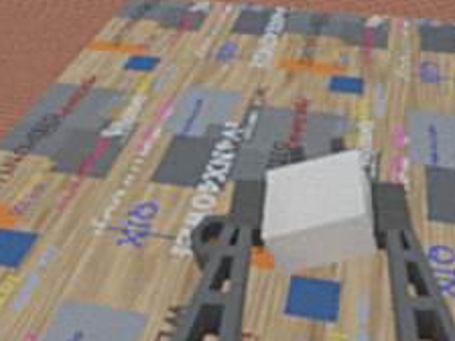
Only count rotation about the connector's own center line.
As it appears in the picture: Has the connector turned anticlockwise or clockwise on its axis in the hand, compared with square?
anticlockwise

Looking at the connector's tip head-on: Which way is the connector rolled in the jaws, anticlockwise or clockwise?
clockwise

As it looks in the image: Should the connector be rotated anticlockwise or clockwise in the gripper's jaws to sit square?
clockwise

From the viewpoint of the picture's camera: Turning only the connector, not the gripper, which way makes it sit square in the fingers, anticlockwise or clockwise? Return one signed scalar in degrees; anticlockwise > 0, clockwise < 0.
-17
